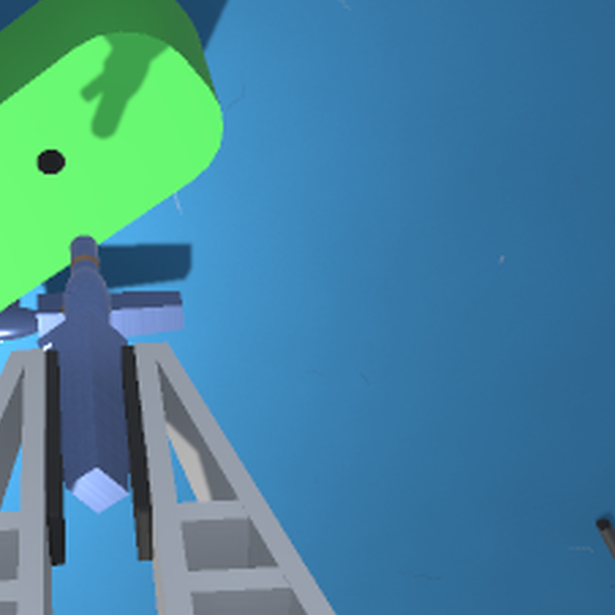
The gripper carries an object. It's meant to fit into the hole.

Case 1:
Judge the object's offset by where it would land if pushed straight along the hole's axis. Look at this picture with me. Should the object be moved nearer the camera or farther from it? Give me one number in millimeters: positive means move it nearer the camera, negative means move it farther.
+5 mm
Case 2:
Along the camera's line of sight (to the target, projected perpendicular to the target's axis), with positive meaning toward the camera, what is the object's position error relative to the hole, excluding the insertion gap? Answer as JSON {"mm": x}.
{"mm": -5}
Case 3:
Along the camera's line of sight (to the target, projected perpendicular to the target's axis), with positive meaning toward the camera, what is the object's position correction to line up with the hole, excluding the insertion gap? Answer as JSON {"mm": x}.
{"mm": 5}
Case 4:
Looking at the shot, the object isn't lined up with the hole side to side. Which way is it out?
Right
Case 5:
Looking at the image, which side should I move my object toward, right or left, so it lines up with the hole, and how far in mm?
Left, 4 mm
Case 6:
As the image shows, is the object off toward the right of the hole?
Yes
